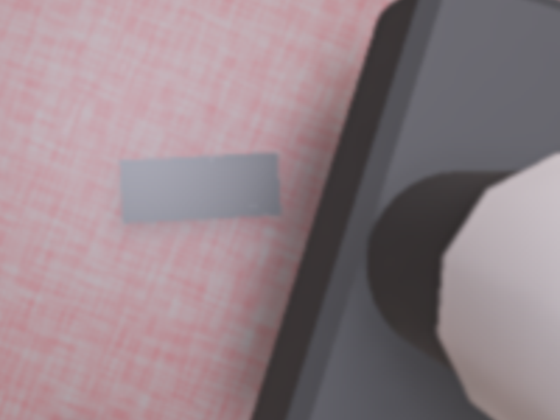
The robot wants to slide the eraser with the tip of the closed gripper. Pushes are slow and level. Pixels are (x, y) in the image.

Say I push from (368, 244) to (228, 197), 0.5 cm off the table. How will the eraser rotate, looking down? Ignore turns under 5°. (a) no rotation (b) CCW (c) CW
a
